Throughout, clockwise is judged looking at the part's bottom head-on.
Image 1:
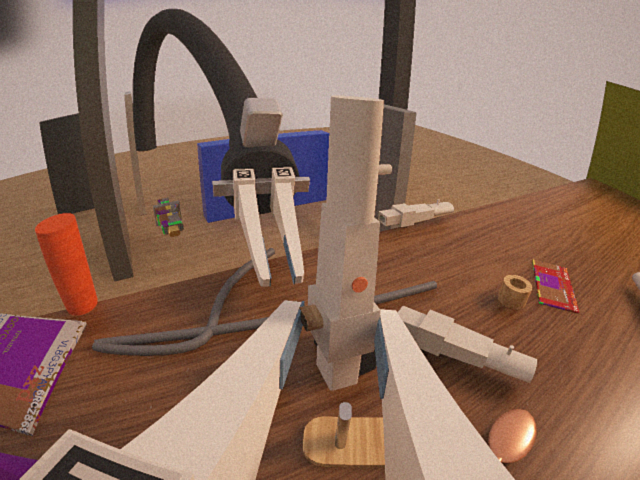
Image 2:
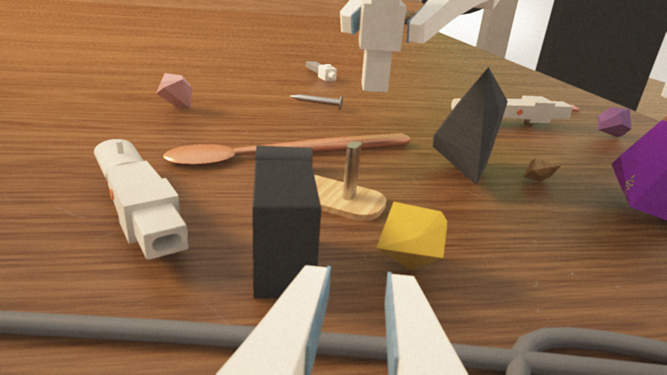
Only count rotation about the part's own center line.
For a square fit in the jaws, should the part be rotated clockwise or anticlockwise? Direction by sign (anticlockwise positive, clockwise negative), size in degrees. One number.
+27
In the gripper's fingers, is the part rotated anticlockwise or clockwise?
clockwise
